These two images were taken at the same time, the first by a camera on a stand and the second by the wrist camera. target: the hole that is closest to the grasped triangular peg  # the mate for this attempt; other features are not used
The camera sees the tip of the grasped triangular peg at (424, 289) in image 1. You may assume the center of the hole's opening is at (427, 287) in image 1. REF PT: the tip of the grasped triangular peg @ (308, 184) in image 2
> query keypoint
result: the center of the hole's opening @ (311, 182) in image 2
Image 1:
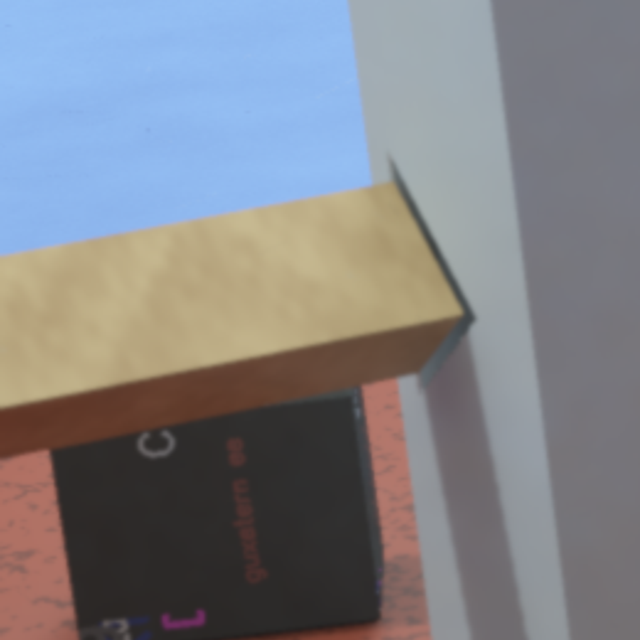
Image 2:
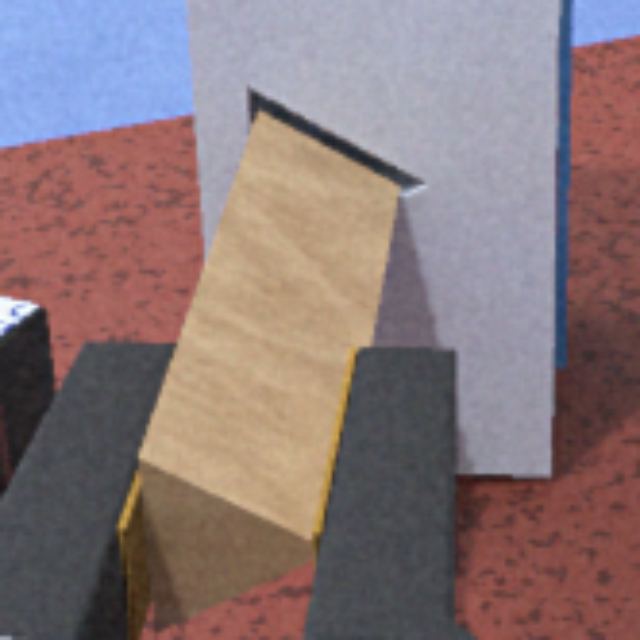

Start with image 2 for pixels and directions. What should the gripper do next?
It's lined up and straight, so guide it straight in.
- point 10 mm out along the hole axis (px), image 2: (301, 218)
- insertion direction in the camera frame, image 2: [-0.02, -0.49, 0.87]
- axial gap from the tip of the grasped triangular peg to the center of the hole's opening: 0.1 mm
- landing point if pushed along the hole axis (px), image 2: (308, 183)
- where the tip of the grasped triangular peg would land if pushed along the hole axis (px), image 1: (426, 289)
